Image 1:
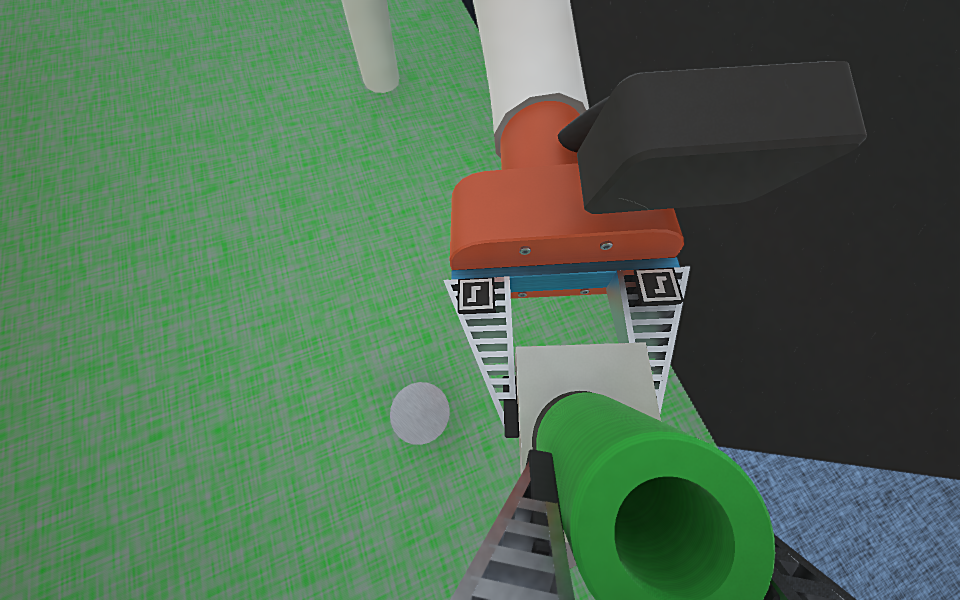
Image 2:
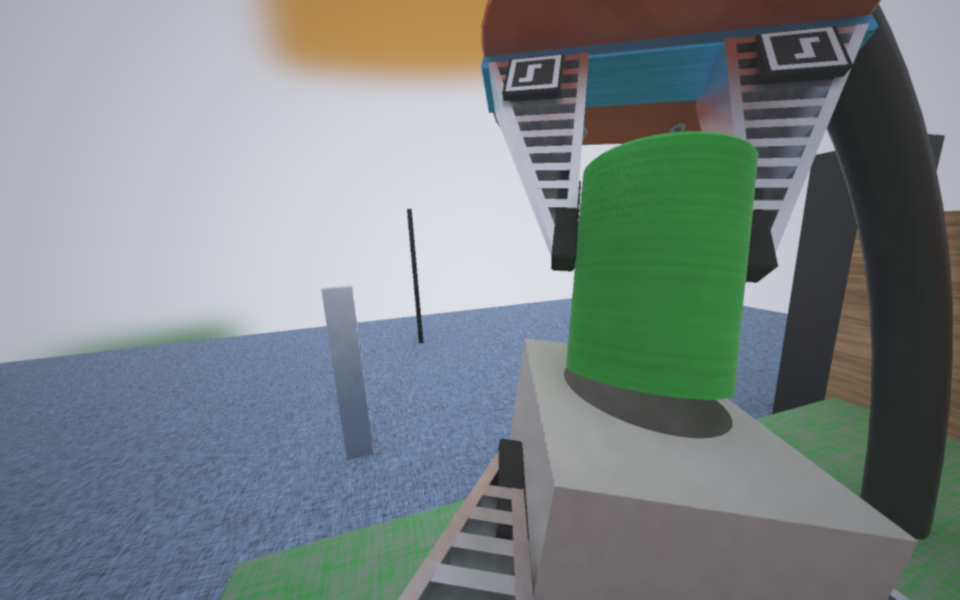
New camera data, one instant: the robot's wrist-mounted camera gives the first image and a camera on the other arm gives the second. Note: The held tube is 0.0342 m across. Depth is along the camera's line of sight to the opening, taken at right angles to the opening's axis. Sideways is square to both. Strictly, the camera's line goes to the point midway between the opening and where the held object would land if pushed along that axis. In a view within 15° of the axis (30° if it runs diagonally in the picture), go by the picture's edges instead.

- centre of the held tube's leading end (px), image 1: (589, 447)
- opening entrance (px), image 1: (585, 445)
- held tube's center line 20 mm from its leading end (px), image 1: (612, 471)
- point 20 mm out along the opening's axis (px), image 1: (601, 452)
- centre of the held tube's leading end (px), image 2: (641, 375)
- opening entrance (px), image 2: (639, 389)
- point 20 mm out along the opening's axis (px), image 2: (659, 308)
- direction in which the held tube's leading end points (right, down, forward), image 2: [-0.08, 1.00, 0.02]
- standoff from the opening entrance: 3.7 mm
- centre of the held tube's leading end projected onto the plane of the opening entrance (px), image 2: (637, 389)
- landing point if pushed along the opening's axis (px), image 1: (587, 445)
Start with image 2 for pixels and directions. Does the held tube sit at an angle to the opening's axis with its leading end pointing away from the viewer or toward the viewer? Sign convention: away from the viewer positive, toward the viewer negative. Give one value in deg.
-9.6
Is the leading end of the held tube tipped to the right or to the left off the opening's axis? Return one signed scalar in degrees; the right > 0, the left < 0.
7.3
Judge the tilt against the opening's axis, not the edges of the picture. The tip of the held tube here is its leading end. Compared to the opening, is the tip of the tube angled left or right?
Right.
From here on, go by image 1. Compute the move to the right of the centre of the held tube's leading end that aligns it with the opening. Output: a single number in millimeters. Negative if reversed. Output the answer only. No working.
-0.5
